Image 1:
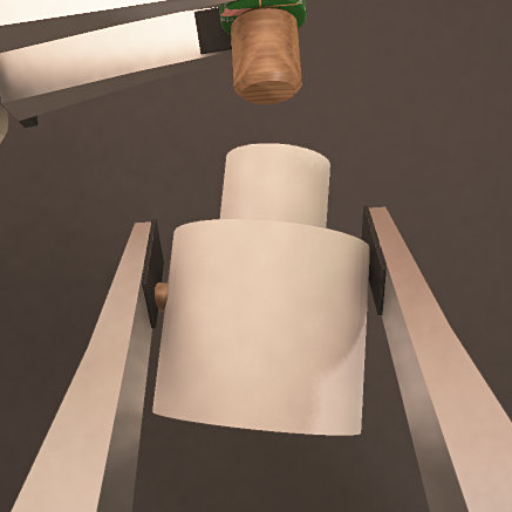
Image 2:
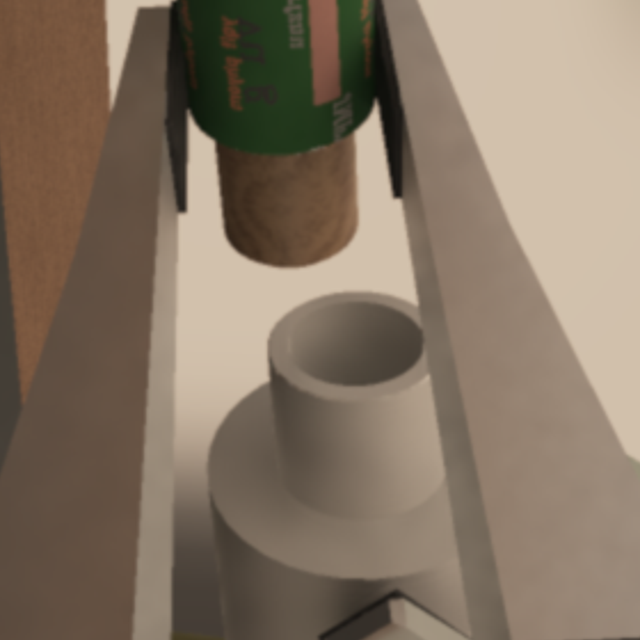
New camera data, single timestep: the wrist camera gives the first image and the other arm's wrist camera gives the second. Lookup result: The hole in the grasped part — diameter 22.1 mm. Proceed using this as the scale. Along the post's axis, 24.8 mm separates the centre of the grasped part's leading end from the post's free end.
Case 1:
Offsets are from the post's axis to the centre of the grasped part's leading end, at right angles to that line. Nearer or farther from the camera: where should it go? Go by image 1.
farther
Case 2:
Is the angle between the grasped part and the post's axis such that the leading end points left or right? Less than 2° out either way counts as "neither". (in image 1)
right
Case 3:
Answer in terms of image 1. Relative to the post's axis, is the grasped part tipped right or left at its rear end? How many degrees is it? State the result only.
left, 8.6°
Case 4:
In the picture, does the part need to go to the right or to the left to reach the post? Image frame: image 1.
It needs to go to the left.
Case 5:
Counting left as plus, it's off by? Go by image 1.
-1 mm
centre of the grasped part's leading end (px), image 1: x=278, y=161
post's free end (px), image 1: x=268, y=92
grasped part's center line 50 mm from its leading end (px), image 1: x=262, y=344
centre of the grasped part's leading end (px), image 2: x=355, y=341
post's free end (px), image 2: x=291, y=231
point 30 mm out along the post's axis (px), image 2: x=301, y=373
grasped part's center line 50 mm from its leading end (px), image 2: x=367, y=577
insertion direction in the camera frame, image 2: [-0.07, -0.86, -0.50]
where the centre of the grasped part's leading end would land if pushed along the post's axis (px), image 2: x=350, y=223
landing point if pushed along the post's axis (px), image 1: x=272, y=79
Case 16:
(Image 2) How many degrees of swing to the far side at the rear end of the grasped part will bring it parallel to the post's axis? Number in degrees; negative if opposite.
8.6
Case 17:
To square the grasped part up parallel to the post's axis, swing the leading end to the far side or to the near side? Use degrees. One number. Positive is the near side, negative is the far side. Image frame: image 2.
8.6
